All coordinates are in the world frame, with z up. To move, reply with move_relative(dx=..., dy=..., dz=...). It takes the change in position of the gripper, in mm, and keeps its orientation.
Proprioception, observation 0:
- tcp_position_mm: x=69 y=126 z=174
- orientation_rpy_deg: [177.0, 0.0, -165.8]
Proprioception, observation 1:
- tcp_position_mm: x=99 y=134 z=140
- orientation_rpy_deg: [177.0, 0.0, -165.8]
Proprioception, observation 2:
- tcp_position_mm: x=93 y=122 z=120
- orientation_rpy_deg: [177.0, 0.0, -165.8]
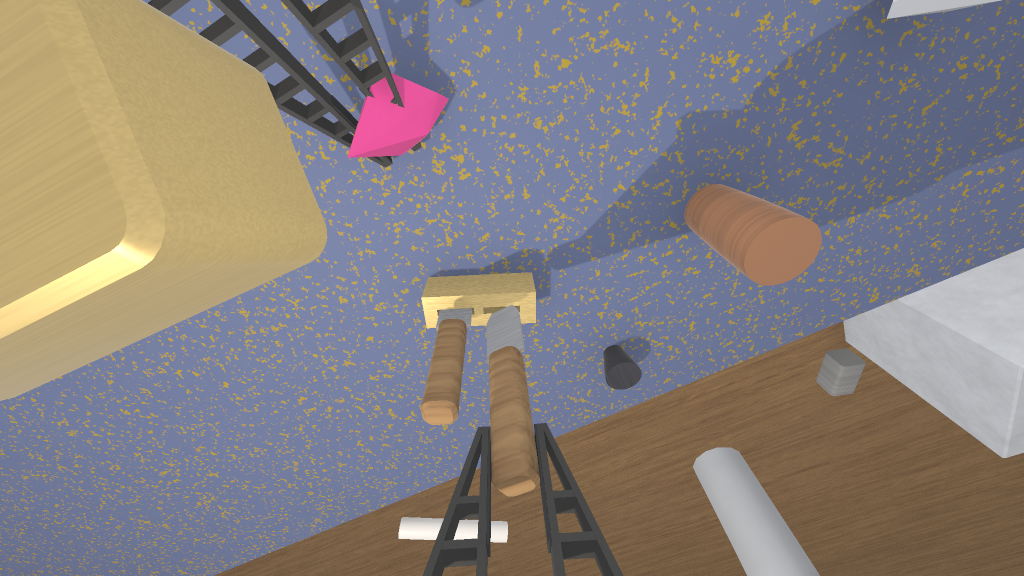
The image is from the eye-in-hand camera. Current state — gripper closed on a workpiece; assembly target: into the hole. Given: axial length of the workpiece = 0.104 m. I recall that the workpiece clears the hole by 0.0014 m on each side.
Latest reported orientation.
[177.0, 0.0, -165.8]

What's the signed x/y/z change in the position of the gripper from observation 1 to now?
x=-6 y=-12 z=-20

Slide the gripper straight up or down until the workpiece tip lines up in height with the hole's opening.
move_relative(dx=0, dy=0, dz=-12)

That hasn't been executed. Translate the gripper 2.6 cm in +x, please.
move_relative(dx=26, dy=0, dz=0)
